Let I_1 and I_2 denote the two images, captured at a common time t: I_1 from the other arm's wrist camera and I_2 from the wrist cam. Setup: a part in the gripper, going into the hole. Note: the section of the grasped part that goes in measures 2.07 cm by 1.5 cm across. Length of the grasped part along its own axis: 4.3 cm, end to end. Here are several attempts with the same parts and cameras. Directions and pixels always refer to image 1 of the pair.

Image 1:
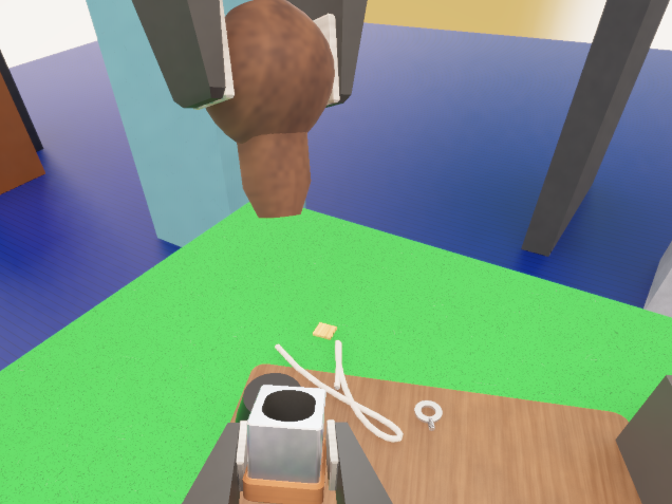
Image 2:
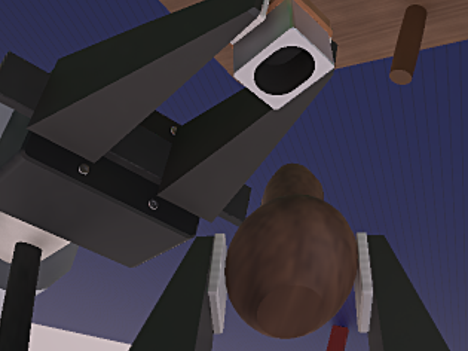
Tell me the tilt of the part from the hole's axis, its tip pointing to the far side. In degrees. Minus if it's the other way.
-1.5

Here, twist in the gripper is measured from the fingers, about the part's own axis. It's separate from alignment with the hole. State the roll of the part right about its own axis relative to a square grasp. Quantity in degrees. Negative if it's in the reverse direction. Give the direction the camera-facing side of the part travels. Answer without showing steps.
-14.5

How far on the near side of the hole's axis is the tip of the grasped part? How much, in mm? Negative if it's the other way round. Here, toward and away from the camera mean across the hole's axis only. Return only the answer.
-2.0

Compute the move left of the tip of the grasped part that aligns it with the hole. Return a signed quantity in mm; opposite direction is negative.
-3.8

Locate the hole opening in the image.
(289, 404)

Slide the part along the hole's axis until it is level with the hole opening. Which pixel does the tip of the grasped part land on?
(276, 401)

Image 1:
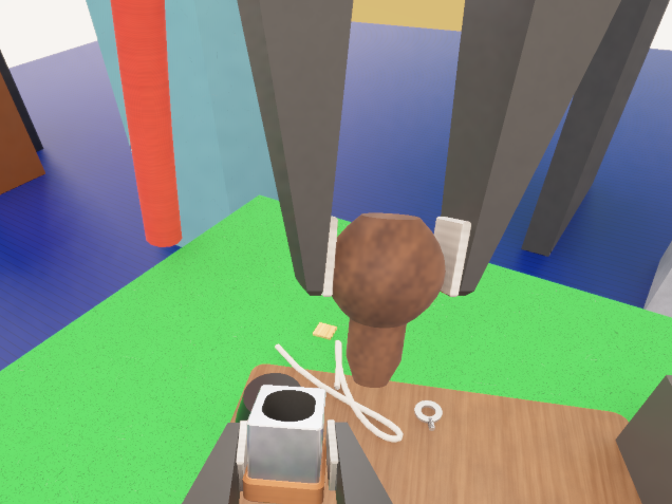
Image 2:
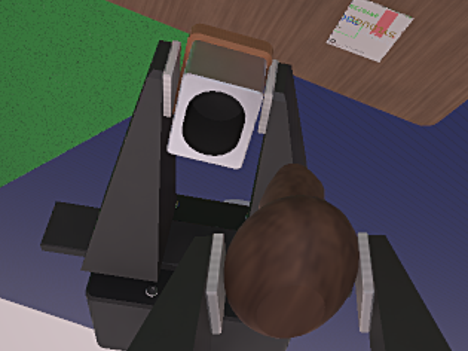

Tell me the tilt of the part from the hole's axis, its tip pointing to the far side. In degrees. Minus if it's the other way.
0.0

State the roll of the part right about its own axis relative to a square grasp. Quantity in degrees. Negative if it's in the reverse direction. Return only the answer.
-21.6

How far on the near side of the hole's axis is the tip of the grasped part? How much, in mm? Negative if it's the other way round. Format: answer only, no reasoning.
3.7

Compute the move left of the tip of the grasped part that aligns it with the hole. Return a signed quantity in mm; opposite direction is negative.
23.3

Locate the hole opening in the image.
(289, 404)

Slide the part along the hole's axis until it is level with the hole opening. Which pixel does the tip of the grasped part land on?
(366, 415)

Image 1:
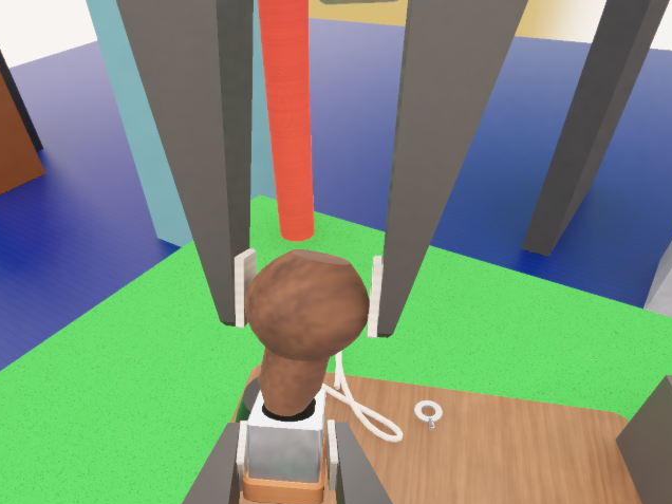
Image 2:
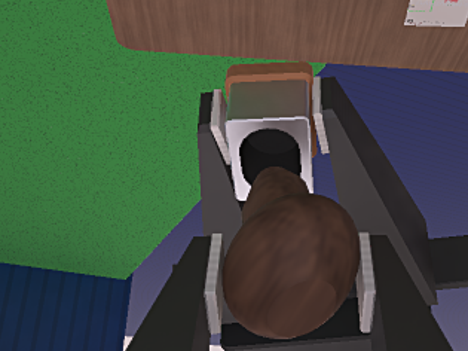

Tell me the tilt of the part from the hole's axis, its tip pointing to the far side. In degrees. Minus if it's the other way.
-0.4

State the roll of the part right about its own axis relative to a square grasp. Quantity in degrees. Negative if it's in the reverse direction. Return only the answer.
-27.4

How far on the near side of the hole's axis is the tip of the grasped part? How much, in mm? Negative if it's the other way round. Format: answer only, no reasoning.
6.2

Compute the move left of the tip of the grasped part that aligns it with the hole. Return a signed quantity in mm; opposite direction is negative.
-1.2

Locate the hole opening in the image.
(289, 404)

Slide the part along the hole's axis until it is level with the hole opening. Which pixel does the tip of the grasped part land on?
(285, 414)

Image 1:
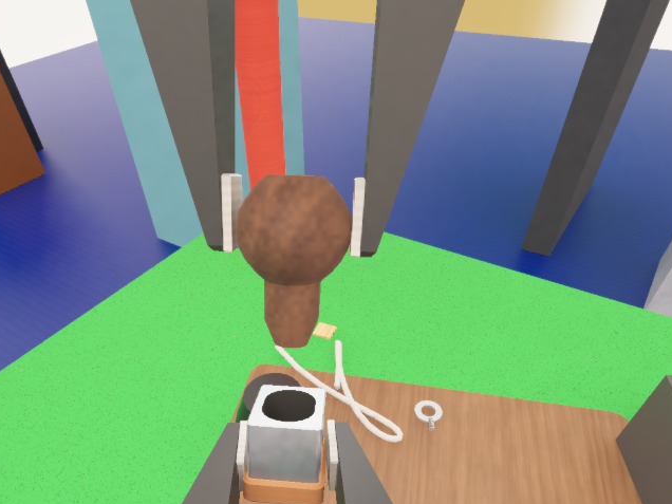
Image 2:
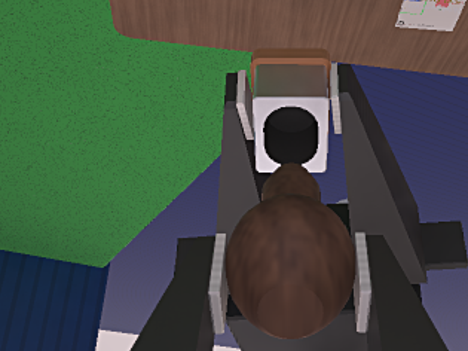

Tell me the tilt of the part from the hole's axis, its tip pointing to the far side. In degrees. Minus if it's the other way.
0.0

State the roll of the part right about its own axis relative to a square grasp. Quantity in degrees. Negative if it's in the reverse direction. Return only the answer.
0.0

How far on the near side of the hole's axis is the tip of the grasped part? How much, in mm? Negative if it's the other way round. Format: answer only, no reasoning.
-0.2

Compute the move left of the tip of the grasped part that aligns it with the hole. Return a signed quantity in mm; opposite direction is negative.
0.2

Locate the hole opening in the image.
(289, 404)

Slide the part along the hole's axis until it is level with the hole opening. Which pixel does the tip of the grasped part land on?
(290, 404)

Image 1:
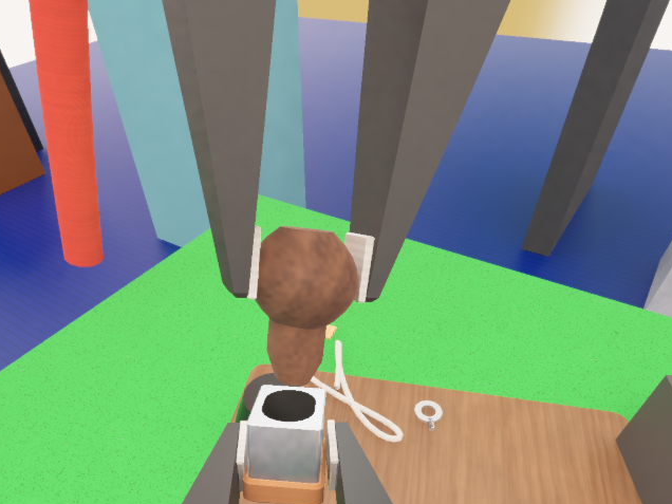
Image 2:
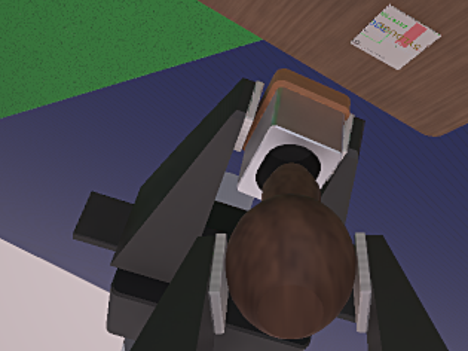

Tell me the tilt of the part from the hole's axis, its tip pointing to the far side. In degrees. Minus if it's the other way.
-3.9

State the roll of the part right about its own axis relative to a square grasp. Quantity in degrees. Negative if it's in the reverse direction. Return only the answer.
0.0

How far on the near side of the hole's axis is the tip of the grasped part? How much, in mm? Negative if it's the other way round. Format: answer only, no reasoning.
-3.8

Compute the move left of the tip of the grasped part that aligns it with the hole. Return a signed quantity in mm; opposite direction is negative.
0.5

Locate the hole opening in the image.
(289, 404)

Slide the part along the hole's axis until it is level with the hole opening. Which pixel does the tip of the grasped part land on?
(291, 399)
